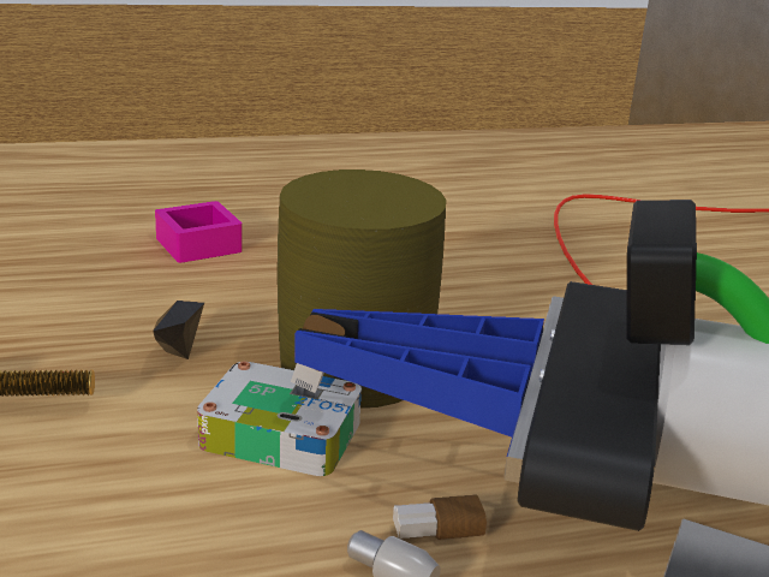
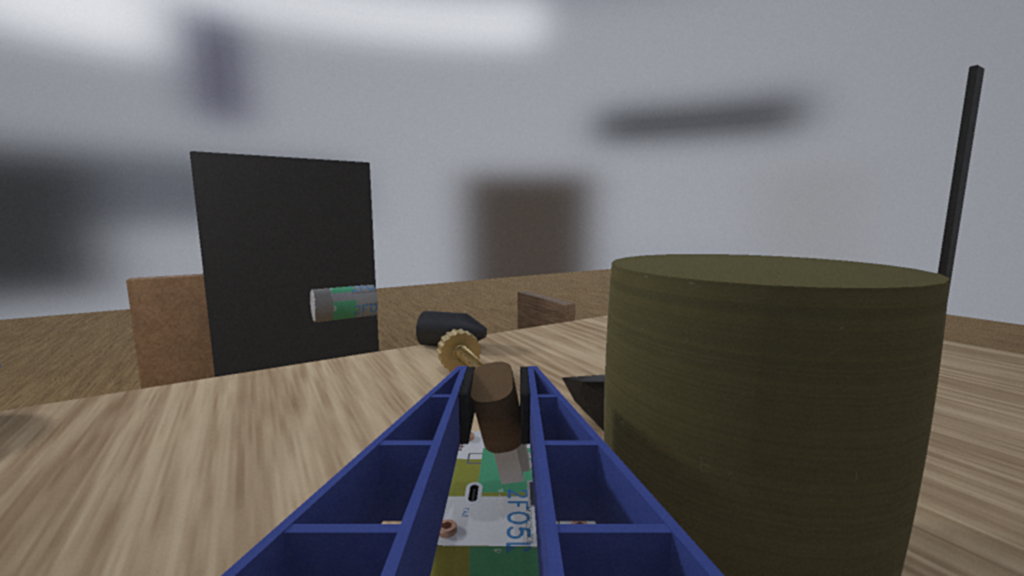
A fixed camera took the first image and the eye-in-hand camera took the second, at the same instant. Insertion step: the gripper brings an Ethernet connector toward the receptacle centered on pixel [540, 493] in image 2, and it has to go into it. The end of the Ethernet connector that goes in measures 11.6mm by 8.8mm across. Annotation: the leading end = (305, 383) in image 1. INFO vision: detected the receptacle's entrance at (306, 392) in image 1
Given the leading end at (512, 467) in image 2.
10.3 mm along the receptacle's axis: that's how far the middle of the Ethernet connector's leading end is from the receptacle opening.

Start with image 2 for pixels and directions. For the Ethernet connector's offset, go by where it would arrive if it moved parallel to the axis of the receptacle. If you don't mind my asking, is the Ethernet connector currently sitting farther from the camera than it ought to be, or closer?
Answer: closer

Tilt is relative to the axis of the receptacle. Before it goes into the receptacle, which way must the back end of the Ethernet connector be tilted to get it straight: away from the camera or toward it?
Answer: The back end must be tilted 17° away from the camera.

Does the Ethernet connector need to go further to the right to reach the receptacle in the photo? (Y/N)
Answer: Y

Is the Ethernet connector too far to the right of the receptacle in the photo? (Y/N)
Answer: N

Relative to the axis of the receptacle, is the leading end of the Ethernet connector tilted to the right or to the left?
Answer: right

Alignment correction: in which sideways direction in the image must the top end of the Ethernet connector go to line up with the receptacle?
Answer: Right

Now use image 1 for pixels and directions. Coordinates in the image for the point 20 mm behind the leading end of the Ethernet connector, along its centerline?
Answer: (316, 351)

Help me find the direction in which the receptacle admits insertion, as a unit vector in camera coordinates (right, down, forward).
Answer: [-0.06, 0.90, 0.43]

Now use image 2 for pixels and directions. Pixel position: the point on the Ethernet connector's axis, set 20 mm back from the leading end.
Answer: (500, 418)

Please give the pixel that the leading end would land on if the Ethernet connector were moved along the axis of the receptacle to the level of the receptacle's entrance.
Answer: (512, 497)

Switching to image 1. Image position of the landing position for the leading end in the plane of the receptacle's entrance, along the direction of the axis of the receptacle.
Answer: (304, 403)

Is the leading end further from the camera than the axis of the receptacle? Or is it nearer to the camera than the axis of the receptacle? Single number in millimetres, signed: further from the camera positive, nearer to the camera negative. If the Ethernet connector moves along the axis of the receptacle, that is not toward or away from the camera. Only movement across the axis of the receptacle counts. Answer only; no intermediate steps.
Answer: -9.3

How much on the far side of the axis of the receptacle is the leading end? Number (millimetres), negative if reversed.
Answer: -9.3
